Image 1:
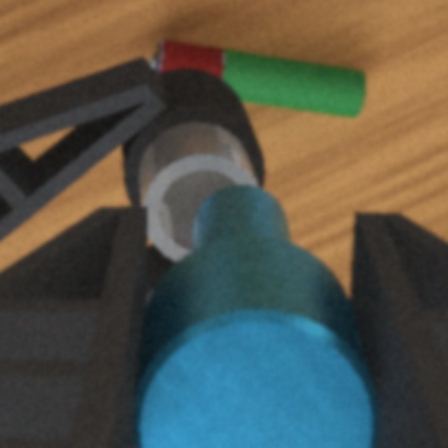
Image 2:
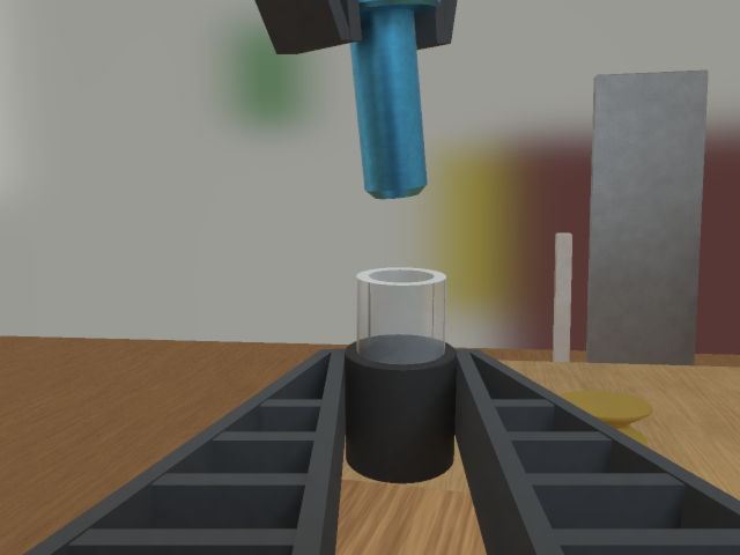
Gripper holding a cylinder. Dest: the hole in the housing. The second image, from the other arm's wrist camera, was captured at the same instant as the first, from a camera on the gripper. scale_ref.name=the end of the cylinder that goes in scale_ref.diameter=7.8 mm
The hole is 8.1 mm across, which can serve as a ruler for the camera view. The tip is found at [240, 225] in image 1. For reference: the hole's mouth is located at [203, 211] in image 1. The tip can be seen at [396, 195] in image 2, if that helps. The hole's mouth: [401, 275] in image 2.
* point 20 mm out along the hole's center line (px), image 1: [226, 310]
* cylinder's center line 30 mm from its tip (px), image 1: [253, 394]
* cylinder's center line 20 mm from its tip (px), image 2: [381, 25]
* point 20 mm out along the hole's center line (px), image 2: [402, 106]
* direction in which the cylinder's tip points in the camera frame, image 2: [0.10, 0.97, 0.24]
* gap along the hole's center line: 9 mm
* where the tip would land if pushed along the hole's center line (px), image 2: [396, 270]
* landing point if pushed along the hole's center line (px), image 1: [228, 184]
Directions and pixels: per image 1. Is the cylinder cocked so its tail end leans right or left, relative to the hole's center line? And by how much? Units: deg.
left, 4°
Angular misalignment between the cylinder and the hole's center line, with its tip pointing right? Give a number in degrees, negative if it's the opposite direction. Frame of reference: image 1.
4
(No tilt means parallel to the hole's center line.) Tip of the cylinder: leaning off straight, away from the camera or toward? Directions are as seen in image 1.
Away
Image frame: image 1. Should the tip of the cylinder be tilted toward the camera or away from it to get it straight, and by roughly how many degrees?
Toward the camera, 4°
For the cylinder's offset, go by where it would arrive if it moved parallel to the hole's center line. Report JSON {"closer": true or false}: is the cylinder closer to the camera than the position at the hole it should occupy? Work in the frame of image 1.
{"closer": true}
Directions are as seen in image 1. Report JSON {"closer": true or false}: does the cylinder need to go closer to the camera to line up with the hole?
{"closer": false}
